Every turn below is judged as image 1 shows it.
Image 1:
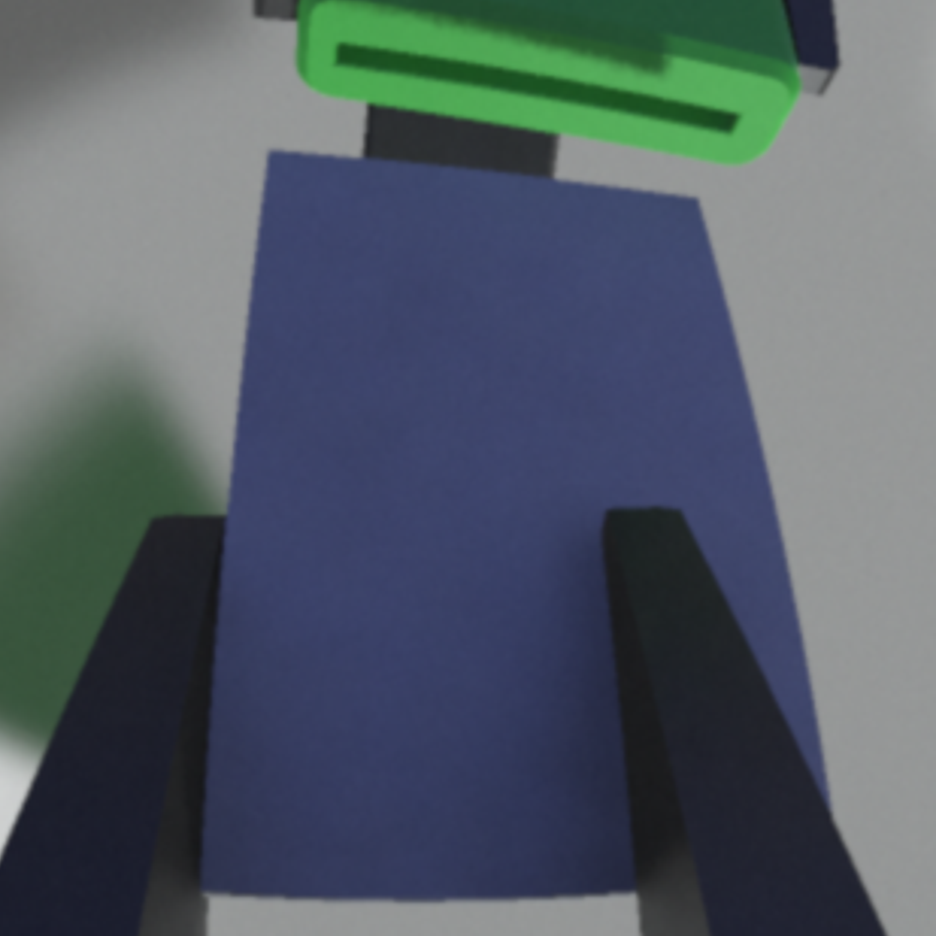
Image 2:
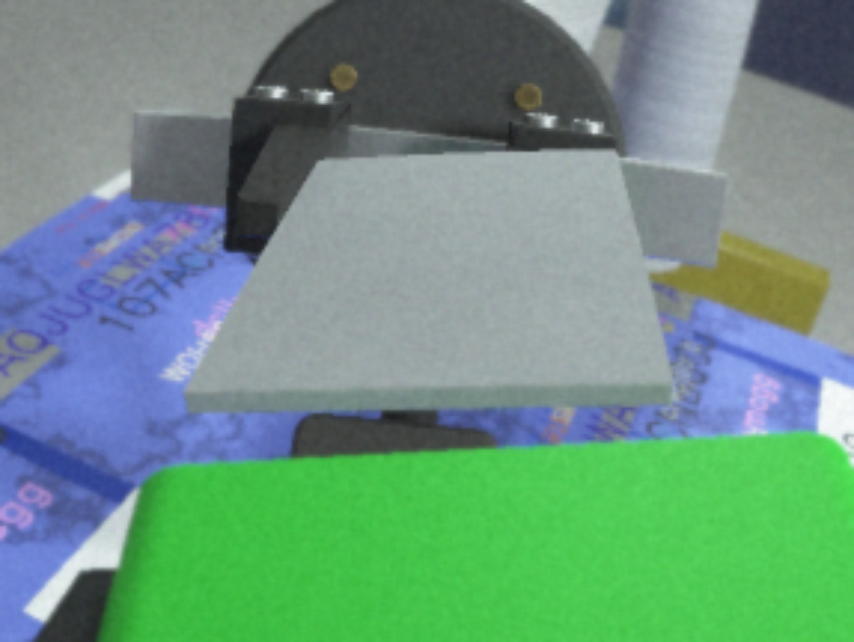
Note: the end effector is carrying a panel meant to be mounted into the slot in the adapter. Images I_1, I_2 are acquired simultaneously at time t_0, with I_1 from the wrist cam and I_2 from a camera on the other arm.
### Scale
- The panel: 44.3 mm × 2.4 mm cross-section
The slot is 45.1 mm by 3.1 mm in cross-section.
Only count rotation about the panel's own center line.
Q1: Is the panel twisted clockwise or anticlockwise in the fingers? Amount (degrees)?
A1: Clockwise, 9°
